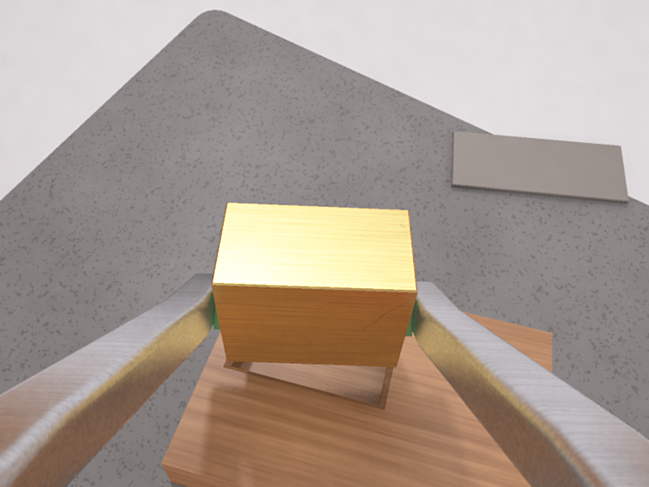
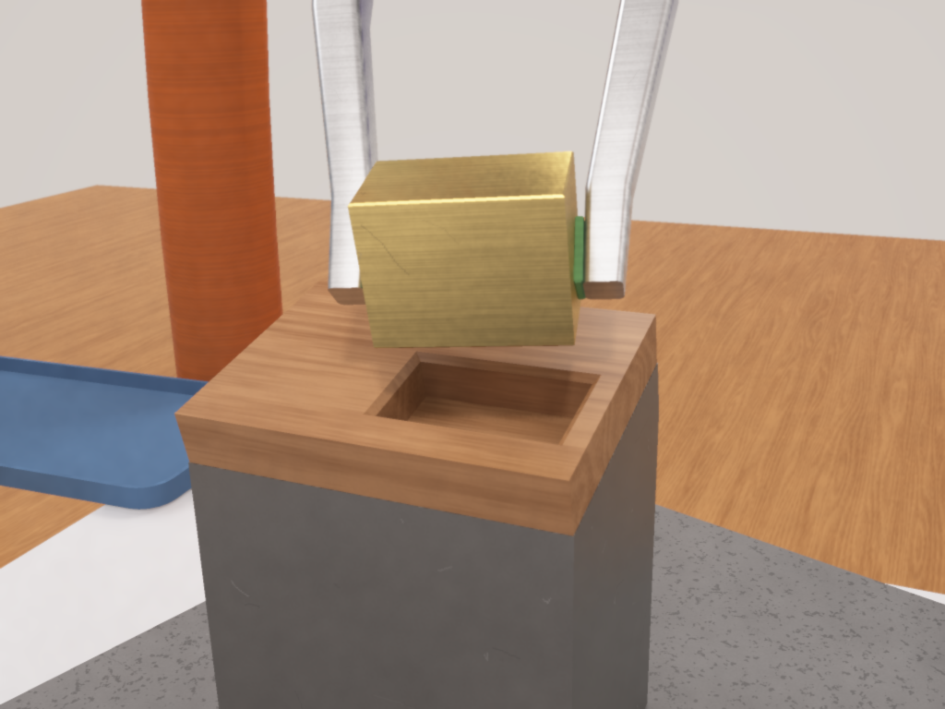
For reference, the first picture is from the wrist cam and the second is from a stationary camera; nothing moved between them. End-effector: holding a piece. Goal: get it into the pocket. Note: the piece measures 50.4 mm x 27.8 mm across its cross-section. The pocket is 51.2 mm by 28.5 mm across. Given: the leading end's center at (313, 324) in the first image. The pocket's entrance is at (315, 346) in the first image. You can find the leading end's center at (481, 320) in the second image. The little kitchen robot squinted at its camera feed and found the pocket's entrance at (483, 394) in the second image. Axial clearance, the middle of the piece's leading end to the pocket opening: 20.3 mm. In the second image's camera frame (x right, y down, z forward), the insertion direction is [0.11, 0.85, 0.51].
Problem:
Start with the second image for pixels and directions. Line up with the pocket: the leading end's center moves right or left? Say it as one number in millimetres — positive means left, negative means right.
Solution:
1.9
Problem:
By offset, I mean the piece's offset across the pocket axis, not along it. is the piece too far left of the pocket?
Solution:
no
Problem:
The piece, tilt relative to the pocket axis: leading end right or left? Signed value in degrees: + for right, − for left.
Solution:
0
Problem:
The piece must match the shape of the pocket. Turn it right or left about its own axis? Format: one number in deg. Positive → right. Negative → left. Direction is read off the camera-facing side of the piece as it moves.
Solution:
-14
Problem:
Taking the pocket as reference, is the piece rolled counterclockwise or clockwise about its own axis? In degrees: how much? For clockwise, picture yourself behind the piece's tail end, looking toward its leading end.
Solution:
counterclockwise, 14°
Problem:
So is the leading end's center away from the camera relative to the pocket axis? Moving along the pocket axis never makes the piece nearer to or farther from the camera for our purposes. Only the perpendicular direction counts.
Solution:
yes
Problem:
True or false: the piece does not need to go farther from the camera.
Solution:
True
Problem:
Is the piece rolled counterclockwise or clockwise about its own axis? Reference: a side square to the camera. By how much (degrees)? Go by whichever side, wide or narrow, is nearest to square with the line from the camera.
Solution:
clockwise, 12°
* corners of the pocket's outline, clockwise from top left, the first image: (259, 296), (395, 329), (379, 403), (230, 363)
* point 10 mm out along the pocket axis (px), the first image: (316, 331)
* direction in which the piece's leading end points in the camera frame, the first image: [-0.04, 0.64, 0.76]
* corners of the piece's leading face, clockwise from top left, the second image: (399, 297), (580, 293), (573, 345), (376, 348)
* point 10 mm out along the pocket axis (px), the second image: (479, 362)
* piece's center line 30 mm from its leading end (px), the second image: (467, 212)
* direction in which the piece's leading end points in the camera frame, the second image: [0.11, 0.85, 0.51]
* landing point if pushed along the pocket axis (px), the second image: (489, 385)
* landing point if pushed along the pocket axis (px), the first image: (312, 356)
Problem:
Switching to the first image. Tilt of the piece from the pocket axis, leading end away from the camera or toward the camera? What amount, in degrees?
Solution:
0°
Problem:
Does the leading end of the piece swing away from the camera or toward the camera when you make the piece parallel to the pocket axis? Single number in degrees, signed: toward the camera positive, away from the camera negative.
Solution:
0
